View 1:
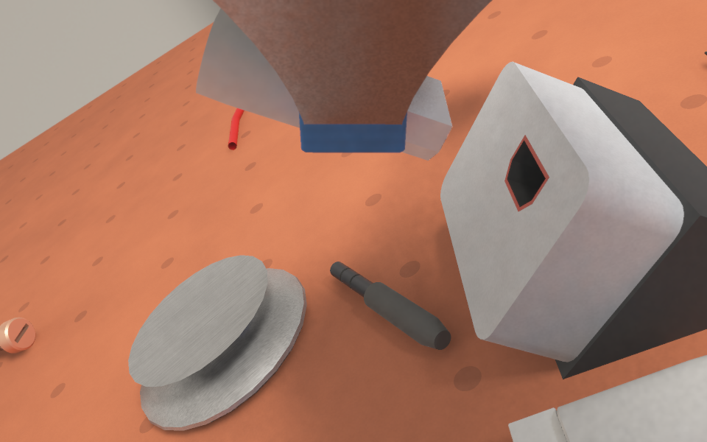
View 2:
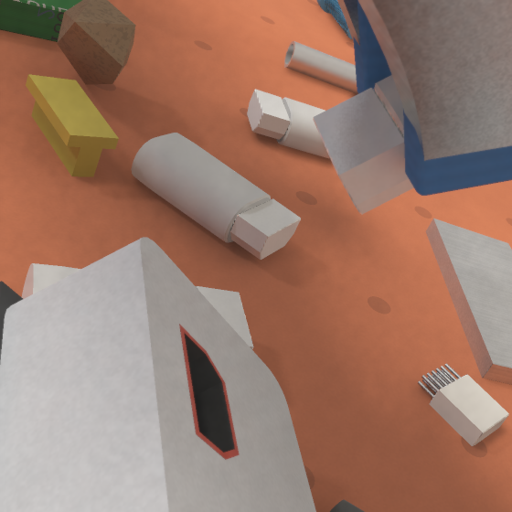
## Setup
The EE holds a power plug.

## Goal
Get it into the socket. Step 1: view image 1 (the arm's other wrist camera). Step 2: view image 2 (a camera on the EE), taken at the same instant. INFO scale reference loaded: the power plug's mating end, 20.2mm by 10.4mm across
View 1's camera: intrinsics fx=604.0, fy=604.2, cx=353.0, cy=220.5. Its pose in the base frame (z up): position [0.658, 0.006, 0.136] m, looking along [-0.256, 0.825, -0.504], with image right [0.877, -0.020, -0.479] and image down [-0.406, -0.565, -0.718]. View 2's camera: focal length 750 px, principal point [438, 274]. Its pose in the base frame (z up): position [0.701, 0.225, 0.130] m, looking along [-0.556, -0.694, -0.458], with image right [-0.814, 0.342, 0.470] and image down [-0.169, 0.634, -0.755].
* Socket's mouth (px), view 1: [523, 175]
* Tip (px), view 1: [436, 123]
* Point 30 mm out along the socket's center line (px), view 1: [419, 140]
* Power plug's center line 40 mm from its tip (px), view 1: [252, 60]
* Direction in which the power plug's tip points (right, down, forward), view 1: [0.94, 0.28, 0.21]
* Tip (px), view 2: [337, 169]
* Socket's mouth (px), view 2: [210, 397]
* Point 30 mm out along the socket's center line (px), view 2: [378, 309]
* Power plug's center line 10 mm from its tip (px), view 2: [391, 142]
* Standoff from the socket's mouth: 34 mm
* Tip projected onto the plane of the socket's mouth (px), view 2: [151, 266]
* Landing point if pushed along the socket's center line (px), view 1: [575, 172]
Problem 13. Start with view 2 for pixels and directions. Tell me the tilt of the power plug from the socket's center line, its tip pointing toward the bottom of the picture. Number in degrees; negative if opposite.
0
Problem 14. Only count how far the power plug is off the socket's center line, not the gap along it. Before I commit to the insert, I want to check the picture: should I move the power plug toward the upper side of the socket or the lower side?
Move it toward the lower side in the picture.
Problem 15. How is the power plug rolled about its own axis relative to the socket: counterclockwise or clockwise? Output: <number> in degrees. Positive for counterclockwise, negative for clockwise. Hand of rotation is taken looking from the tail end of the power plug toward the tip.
-4
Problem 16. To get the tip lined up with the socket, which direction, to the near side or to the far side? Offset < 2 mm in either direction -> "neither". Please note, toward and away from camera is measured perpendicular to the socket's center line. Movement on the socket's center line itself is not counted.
Near side
